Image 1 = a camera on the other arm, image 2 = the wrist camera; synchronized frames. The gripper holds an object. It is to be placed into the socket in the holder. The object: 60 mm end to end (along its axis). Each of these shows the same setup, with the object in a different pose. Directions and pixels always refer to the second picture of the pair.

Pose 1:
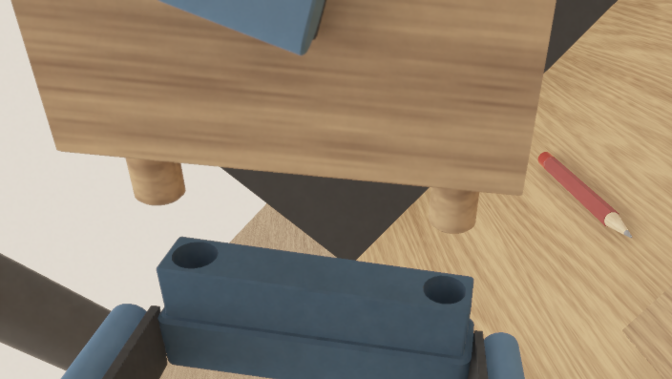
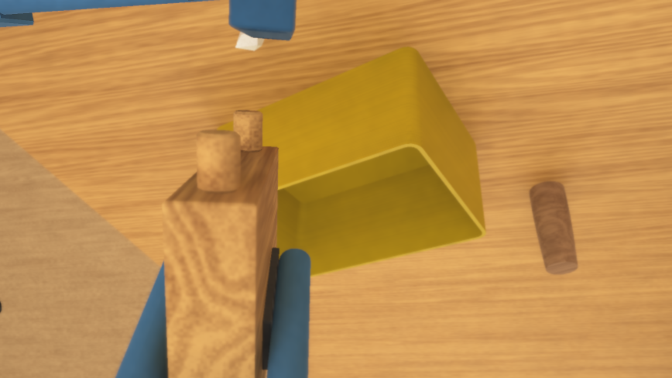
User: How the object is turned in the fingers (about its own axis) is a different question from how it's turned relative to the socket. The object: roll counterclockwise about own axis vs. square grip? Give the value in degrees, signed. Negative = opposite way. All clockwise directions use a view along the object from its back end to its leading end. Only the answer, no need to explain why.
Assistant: 0
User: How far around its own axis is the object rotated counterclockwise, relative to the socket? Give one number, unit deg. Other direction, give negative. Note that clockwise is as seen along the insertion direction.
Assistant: 3
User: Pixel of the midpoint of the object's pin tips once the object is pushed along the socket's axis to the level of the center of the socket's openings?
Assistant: (237, 33)

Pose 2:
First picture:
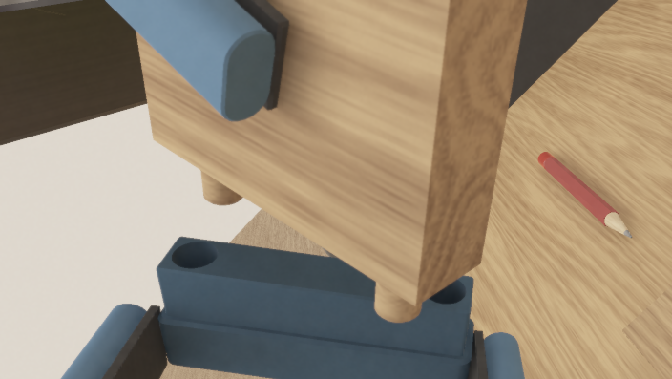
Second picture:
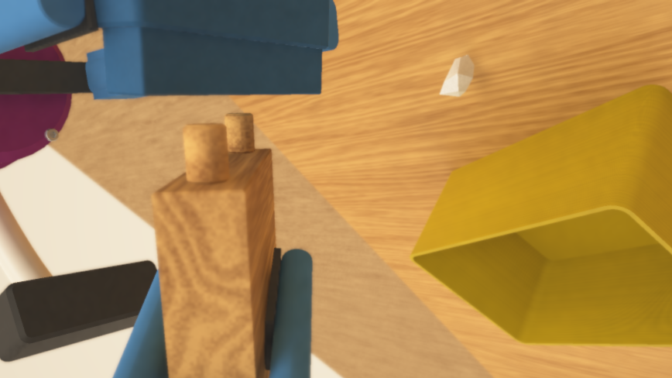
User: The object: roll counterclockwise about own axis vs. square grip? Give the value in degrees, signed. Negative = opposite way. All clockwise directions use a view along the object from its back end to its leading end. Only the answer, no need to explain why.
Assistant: 0
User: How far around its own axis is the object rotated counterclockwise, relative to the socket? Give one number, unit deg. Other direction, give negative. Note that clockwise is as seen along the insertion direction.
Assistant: -34
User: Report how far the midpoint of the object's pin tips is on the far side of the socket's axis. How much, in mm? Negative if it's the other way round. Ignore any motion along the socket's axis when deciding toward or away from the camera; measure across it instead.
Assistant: -2.1
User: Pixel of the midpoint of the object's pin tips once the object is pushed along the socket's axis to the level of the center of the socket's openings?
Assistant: (224, 94)

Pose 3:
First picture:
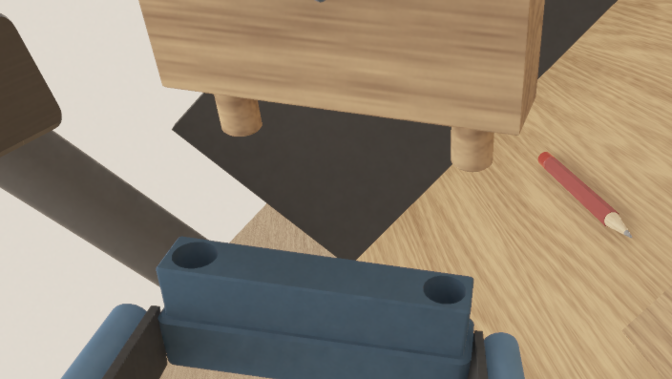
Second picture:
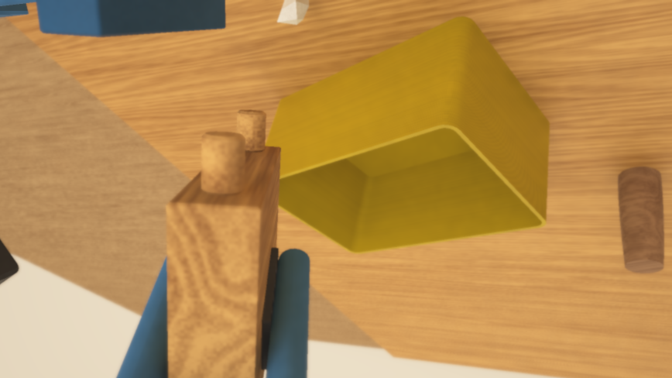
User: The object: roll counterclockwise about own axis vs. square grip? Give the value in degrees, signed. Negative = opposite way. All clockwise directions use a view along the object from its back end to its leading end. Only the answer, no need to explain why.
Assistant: 0
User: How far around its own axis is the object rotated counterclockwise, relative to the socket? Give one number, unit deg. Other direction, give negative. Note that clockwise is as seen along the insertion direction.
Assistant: -11
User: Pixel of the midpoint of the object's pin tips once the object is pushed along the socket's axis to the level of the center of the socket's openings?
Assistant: (239, 35)

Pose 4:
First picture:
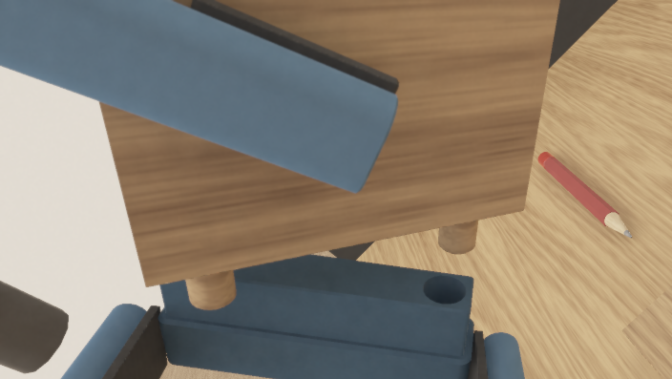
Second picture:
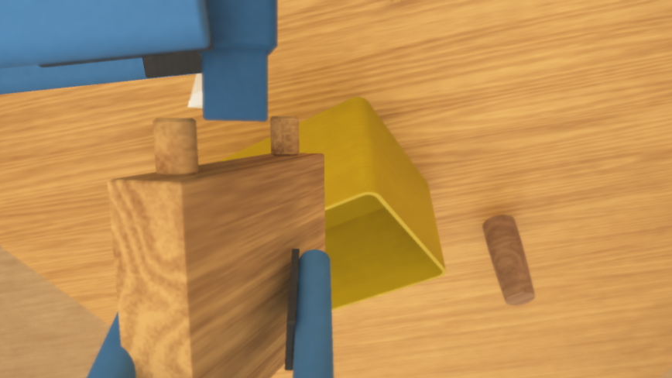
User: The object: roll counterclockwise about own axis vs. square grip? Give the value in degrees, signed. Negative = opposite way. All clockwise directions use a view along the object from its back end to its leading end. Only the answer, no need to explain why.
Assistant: 23
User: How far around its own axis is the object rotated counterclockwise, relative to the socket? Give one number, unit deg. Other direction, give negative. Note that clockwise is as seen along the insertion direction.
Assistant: 31
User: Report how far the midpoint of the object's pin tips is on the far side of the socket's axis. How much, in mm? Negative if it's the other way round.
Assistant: 4.3
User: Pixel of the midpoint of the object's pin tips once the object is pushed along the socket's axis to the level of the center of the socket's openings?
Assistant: (239, 114)

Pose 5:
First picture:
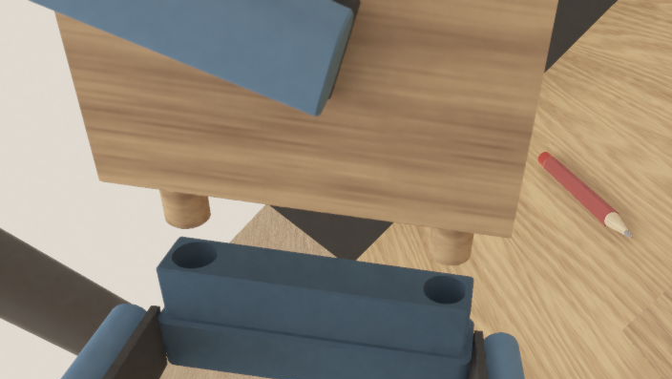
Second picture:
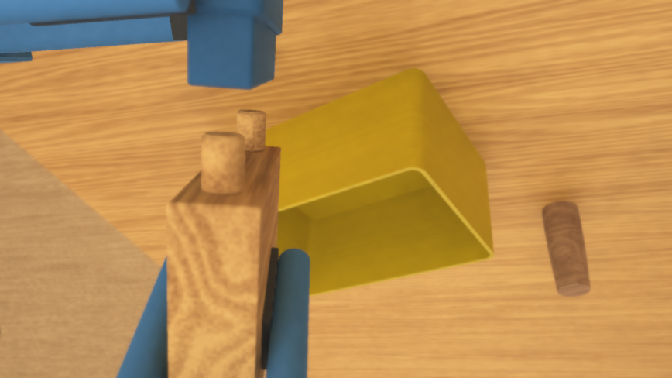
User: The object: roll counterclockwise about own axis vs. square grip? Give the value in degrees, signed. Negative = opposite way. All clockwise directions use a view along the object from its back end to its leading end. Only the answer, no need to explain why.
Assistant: 0
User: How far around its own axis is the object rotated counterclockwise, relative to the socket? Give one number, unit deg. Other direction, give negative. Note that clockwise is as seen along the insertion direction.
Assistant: 0
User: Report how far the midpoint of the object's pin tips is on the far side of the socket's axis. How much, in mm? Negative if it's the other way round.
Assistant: 0.0
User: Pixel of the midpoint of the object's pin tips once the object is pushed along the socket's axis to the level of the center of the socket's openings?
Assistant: (241, 81)

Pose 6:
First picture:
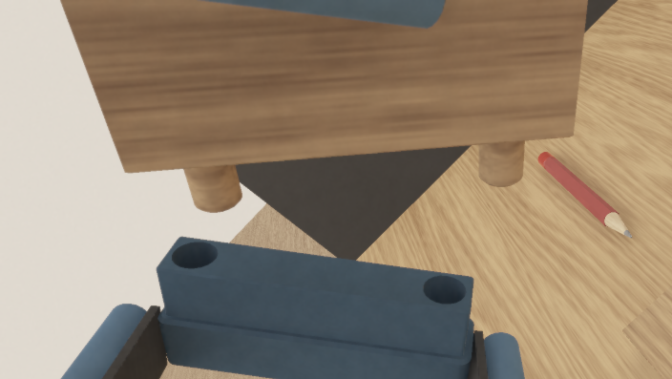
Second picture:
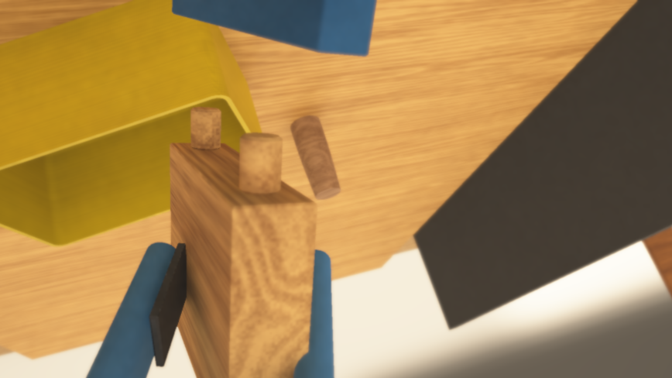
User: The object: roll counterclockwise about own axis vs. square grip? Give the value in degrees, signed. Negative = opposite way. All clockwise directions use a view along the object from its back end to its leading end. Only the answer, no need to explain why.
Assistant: -23
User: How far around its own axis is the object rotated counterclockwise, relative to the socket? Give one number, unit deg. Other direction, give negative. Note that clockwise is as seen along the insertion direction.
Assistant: 13
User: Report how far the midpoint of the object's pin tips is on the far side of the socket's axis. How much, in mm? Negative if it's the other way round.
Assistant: 6.7
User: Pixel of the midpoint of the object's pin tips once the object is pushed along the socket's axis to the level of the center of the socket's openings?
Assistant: (235, 26)
